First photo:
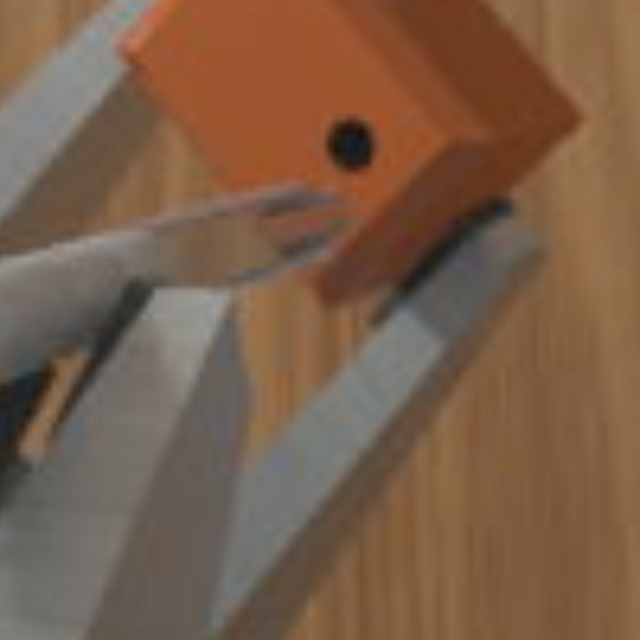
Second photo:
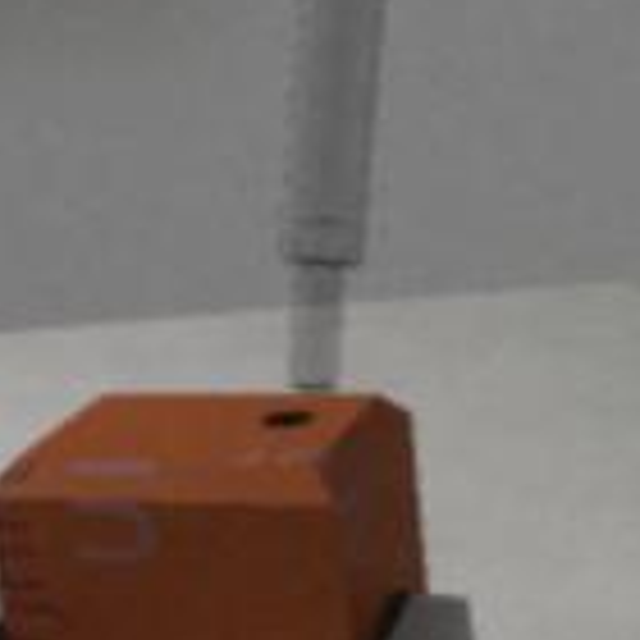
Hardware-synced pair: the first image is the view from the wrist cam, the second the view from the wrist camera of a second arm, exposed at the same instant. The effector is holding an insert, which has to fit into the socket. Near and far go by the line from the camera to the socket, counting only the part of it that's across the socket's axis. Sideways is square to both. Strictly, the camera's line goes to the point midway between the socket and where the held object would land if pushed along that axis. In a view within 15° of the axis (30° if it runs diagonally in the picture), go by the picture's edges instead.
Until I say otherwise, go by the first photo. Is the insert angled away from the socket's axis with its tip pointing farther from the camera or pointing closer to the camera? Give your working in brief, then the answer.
If it were straight, the insert would be seen about 28° from end-on
It's seen about 17° from end-on
Its rear end leans 28 - 17 = 11° closer to the camera, so its tip points farther from the camera
Final answer: farther
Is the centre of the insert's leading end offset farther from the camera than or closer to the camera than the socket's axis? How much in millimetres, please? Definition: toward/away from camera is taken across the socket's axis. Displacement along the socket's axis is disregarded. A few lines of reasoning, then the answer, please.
The first photo: tip at [330, 214], socket at [351, 146]
The second photo: tip at [312, 387], socket at [288, 419]
Let g be the gap along the axis, d the offset away from the first photo's camera, and s the offset downward in the first photo
s ≈ 4.8 mm
In the first photo it looks 2.8 mm out along the axis: 0.46 g + 0.89 d - 0.02 s = 2.8
In the second photo it looks 2.2 mm out along the axis: 0.96 g - 0.2 d - 0.22 s = 2.2
Solving: g = 3.7 mm, d = 1.4 mm
Final answer: 1.4 mm farther
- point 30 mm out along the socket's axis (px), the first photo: [157, 190]
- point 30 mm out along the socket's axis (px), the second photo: [257, 28]
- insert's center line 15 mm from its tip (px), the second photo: [325, 184]
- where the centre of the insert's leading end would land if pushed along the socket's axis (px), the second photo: [317, 434]
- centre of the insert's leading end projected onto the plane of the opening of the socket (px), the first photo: [351, 208]
